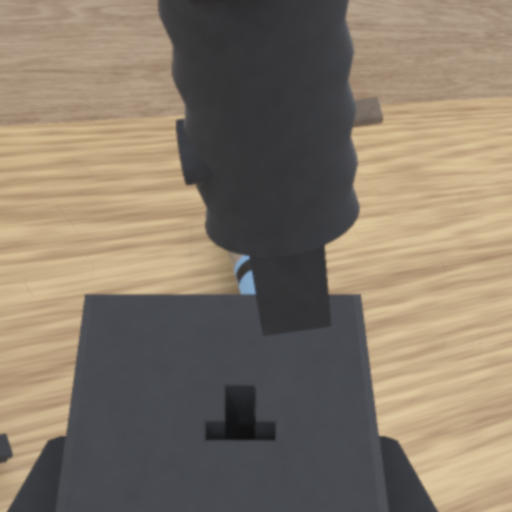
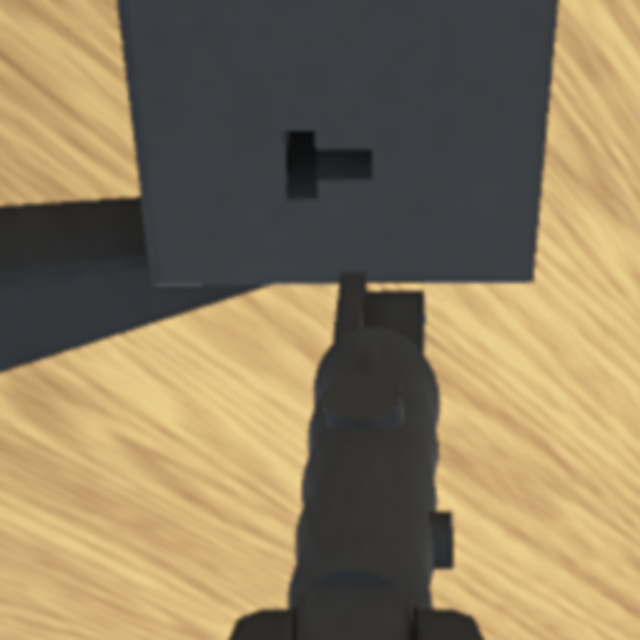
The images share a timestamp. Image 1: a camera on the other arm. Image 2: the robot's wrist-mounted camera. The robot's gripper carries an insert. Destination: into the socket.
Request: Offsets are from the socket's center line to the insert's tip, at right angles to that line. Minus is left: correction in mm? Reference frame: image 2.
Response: -5.8 mm
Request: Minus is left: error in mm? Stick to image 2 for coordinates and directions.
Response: 5.8 mm
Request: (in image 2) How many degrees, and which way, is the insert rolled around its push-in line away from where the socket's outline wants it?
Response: 4.1° counterclockwise.
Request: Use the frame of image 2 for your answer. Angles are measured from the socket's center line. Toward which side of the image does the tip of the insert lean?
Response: Right
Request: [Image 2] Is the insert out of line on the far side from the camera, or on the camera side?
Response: On the far side from the camera, 6.6 mm.
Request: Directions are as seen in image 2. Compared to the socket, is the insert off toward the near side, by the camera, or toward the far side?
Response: Toward the far side, 6.6 mm.
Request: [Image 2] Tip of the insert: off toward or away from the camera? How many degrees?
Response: Away, 7.6°
